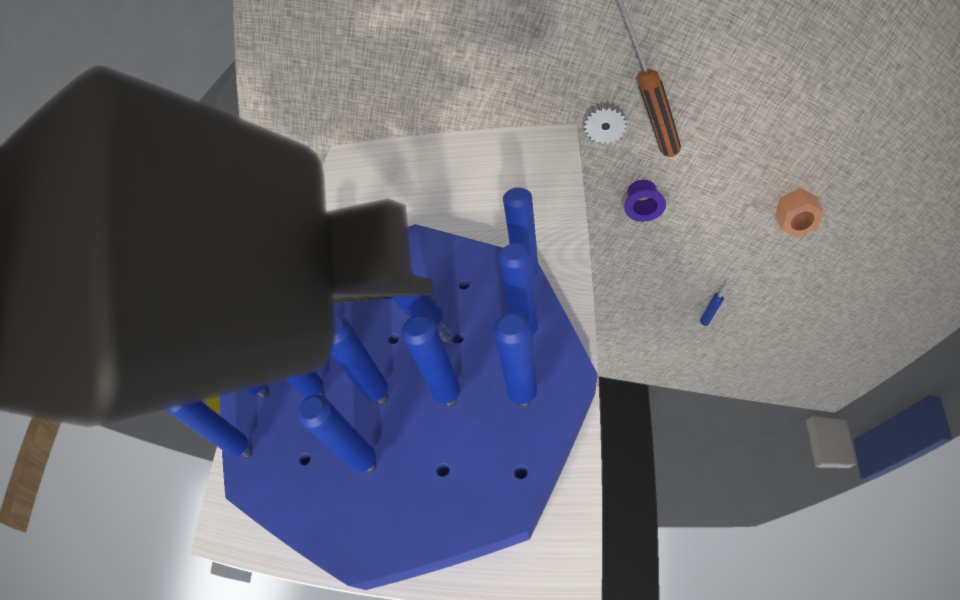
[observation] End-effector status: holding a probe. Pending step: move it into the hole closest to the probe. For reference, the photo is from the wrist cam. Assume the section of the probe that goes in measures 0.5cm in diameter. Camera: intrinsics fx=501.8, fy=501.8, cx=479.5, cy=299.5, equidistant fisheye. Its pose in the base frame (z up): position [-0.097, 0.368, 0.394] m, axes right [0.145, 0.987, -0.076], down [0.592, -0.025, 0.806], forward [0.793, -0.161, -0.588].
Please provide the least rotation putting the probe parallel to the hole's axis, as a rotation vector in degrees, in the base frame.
[0, -8, -8]

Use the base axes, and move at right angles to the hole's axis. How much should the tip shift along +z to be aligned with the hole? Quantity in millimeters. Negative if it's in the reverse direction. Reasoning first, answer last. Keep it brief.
Move right ≈ 3.3 mm, along [0.00, 0.93, -0.38]
Move to the far side ≈ 2.3 mm, along [0.00, -0.38, -0.93]
z: 3.3 × -0.38 + 2.3 × -0.93 = -3.4 mm
Answer: -3.4

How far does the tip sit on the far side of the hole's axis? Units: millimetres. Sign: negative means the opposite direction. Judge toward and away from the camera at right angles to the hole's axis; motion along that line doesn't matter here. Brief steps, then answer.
Tip at (452, 343), hole at (457, 338)
Gap along the axis ≈ 1.3 mm
Pushed straight in, it lands at (452, 344)
Its miss has a component of 4.0 px to the near side
Scale that way ≈ 1.78 px/mm
Offset = 4.0 / 1.78 = 2.2 mm
Answer: -2.2

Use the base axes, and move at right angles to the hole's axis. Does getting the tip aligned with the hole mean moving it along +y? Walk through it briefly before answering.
Move right ≈ 3.3 mm, along [0.00, 0.93, -0.38]
Move to the far side ≈ 2.3 mm, along [0.00, -0.38, -0.93]
y: 3.3 × 0.93 + 2.3 × -0.38 = 2.2 mm
Answer: yes

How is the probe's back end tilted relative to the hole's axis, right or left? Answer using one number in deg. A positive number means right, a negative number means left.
-11

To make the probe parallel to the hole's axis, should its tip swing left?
yes

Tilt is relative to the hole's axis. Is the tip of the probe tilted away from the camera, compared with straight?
Yes

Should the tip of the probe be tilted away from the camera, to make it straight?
No

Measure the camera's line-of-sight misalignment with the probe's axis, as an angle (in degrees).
31°

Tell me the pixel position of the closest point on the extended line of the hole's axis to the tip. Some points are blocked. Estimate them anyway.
(457, 336)

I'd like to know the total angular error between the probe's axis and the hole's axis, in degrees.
11°

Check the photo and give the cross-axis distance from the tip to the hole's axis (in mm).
4.0 mm
